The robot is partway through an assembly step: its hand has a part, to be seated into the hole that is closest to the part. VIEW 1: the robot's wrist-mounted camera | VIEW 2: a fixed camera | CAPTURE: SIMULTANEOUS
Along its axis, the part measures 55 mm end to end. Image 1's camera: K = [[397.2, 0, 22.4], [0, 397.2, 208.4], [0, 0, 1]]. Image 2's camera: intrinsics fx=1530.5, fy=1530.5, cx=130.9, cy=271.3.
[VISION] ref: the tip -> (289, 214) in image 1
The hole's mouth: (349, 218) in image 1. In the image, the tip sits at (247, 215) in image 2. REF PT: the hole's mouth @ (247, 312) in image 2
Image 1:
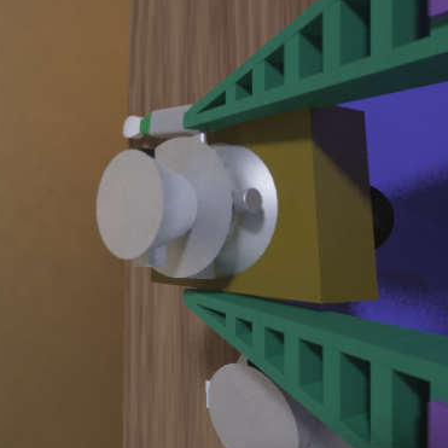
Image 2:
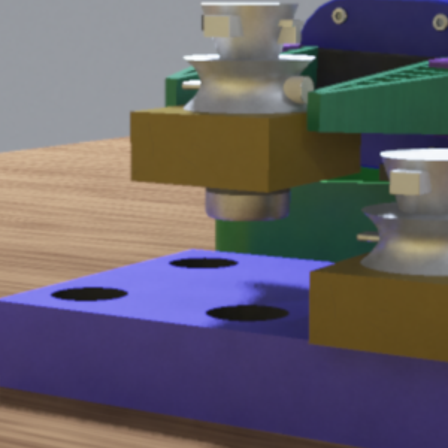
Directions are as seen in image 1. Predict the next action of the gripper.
It's lined up and straight, so slide it straight in.
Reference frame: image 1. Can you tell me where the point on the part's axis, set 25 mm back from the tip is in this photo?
(223, 210)
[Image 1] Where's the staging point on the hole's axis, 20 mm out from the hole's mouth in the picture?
(304, 215)
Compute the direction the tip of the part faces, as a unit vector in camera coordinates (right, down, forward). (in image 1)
[0.93, 0.05, 0.36]
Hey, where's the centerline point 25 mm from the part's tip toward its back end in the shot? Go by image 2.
(248, 121)
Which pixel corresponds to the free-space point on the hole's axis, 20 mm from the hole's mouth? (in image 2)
(247, 239)
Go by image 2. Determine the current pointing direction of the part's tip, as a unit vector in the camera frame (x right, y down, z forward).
[0.00, 0.98, 0.18]
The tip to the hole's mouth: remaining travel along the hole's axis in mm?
26.4 mm
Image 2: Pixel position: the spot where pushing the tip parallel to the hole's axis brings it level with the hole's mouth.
(247, 312)
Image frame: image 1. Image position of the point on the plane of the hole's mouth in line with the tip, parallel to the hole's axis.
(349, 218)
